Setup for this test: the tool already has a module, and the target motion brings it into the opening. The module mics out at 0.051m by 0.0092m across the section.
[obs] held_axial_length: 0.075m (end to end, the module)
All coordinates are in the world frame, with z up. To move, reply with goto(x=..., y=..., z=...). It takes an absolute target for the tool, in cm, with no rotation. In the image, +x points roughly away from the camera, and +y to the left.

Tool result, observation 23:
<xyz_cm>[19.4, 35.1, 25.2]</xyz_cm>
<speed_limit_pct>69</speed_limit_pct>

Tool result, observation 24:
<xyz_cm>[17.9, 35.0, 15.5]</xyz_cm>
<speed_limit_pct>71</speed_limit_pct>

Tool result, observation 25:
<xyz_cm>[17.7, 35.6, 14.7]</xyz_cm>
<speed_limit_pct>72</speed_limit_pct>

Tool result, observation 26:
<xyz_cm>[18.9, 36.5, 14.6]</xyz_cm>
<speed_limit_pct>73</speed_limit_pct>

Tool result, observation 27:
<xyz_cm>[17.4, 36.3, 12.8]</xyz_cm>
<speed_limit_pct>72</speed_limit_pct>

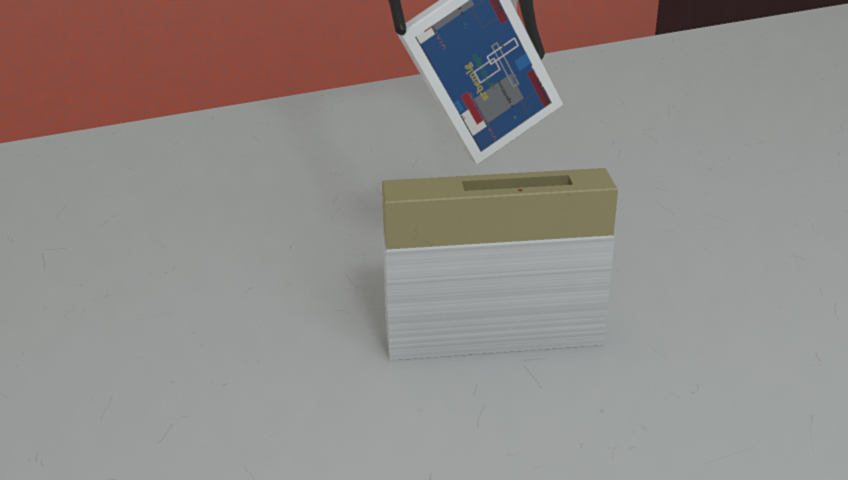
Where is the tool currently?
[17.4, 36.3, 12.8]
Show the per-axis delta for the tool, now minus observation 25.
[-0.3, 0.7, -1.9]
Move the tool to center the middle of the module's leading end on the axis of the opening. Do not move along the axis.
goto(x=15.3, y=36.2, z=12.8)
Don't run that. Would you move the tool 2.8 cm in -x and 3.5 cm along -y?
goto(x=14.6, y=32.8, z=12.8)
